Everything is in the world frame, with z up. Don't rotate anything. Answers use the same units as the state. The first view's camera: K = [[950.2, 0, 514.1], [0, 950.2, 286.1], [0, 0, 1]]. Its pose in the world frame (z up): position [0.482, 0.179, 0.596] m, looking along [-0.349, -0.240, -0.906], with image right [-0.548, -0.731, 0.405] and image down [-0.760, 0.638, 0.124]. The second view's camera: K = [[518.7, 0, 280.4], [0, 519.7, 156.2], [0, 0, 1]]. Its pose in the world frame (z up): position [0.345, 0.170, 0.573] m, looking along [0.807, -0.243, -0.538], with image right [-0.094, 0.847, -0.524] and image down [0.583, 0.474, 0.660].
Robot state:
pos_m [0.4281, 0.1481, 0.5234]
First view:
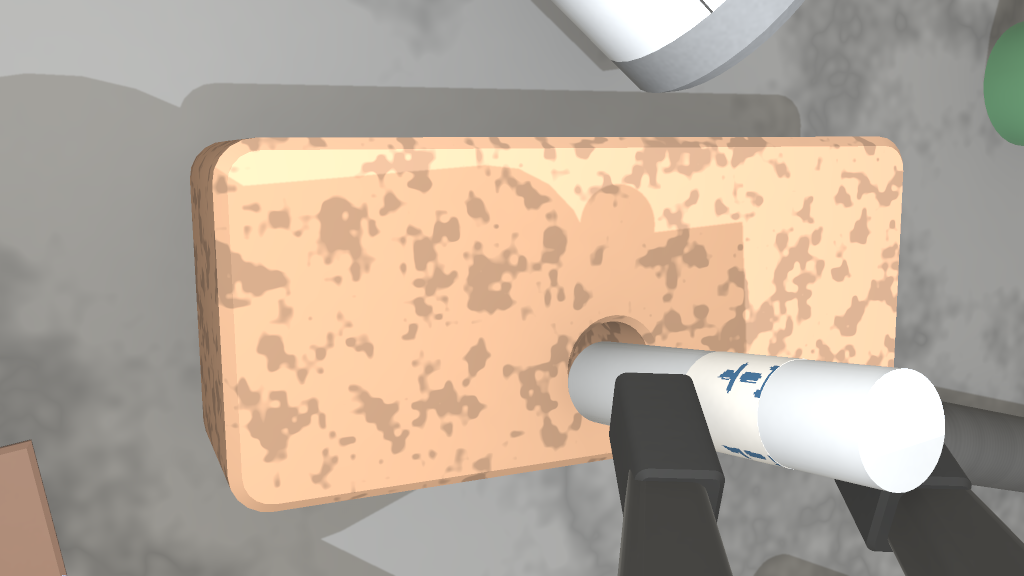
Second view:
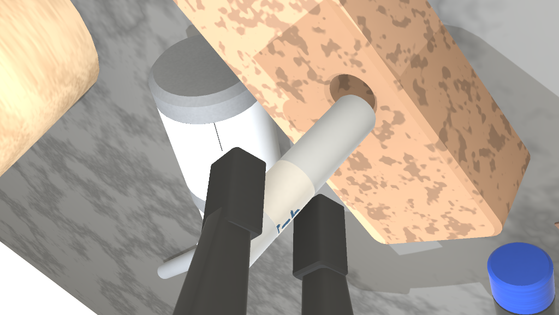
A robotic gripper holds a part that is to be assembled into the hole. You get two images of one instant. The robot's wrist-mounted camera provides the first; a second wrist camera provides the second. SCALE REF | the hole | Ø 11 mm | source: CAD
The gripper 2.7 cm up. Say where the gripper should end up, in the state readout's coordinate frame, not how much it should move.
[0.4281, 0.1481, 0.5504]
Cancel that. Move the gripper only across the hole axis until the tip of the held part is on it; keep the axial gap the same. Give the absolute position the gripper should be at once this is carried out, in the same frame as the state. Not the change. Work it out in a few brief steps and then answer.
Now at [0.4281, 0.1481, 0.5234]
Move by [-0.0008, -0.0031, 0.0000]
x: 0.4281 - 0.0008 = 0.4273
y: 0.1481 - 0.0031 = 0.1450
z: 0.5234 + 0.0000 = 0.5234
Final answer: [0.4273, 0.1450, 0.5234]
